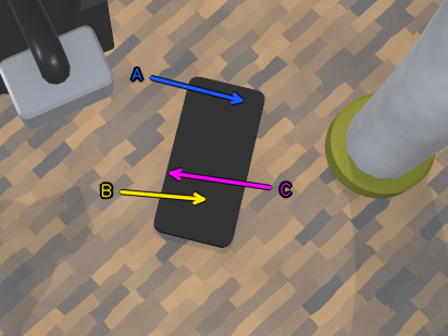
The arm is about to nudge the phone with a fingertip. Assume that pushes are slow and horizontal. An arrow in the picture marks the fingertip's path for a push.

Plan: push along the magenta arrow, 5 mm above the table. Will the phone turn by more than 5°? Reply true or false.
true
